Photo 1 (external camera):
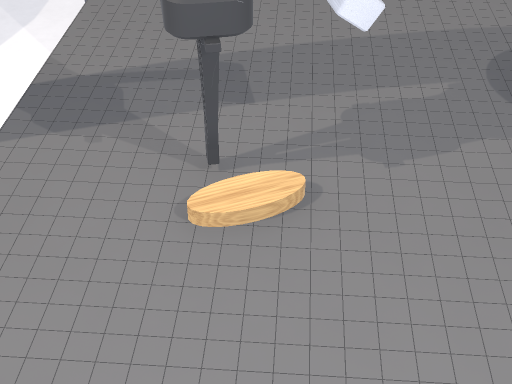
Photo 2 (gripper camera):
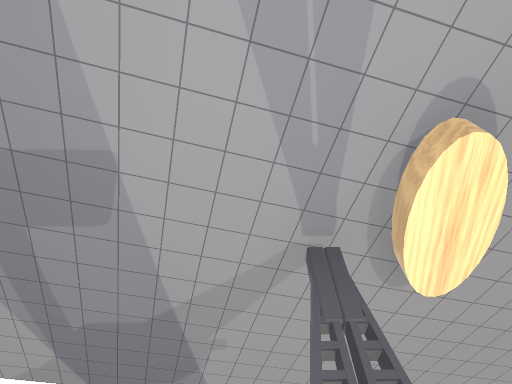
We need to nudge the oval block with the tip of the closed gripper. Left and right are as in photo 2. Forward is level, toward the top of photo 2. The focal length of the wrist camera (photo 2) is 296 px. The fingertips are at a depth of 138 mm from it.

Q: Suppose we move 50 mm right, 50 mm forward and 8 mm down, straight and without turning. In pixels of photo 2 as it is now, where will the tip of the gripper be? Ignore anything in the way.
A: (461, 146)

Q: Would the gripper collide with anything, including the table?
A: Yes.
